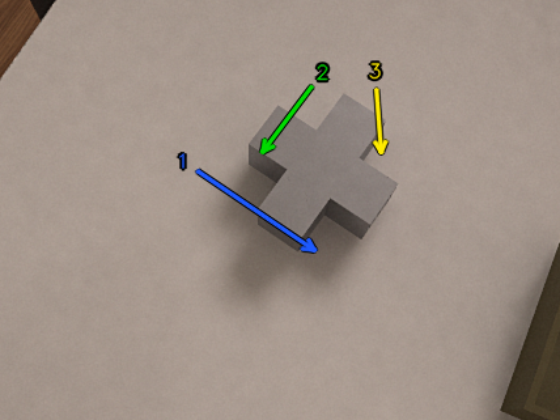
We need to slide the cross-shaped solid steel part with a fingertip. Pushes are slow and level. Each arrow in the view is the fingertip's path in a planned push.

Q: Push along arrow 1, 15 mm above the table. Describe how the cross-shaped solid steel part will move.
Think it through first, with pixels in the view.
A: The push goes from [198, 171] to [314, 250].
In the view, it goes mostly right.
The center of mass is at [320, 173].
The push's line passes below the center of mass.
Pushing right, below the center of mass, turns it counterclockwise.
Answer: It slides, and turns counterclockwise by about 45° (seen from above).
